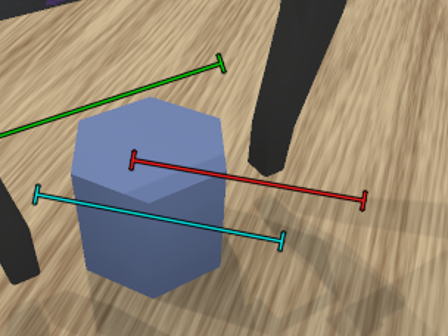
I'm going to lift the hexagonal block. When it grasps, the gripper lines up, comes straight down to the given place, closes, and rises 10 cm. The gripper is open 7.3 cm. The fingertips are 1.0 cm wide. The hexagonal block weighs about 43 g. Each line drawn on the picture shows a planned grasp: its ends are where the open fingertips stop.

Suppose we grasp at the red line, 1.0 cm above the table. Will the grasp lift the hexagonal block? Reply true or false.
false
